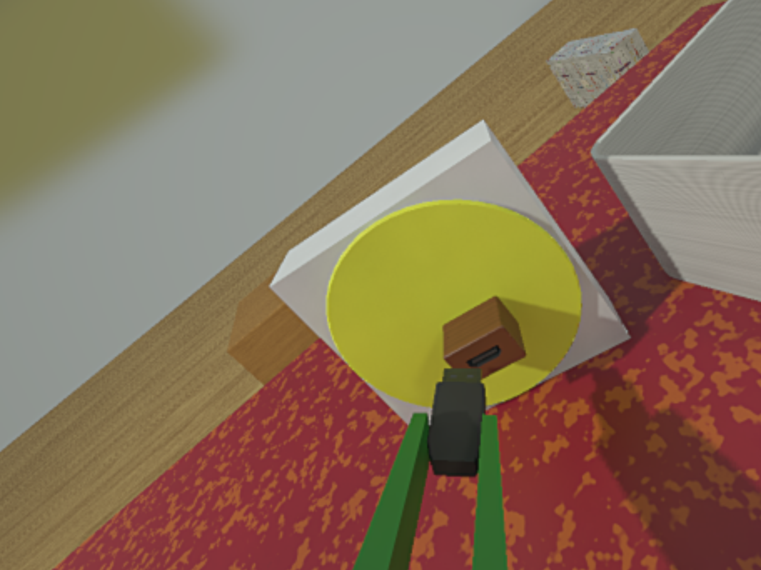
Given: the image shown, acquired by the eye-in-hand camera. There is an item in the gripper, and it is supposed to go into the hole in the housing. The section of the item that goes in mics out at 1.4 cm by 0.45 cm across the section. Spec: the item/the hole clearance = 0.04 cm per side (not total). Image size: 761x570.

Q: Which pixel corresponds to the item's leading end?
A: [462, 372]

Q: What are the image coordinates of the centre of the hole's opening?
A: [484, 357]

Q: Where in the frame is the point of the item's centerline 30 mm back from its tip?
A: [456, 441]

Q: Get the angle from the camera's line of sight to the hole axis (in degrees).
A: 44°

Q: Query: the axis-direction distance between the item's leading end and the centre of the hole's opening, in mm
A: 6.3 mm

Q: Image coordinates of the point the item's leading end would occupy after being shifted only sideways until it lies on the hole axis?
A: [486, 370]

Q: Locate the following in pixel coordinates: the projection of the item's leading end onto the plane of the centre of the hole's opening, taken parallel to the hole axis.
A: [461, 360]

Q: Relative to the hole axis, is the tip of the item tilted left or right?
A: right

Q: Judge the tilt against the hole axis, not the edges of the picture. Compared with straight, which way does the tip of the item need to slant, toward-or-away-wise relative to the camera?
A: Toward the camera

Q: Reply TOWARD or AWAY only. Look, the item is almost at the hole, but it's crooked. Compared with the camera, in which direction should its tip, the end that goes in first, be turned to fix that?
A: TOWARD

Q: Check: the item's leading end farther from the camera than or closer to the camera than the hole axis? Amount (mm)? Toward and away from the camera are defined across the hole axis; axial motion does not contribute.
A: farther, 0.4 mm

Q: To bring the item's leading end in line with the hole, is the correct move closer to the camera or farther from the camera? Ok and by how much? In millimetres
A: closer, 0.4 mm

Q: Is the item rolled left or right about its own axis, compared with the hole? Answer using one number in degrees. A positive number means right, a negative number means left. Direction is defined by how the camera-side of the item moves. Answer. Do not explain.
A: 29

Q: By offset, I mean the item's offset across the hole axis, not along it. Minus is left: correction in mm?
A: 9.0 mm
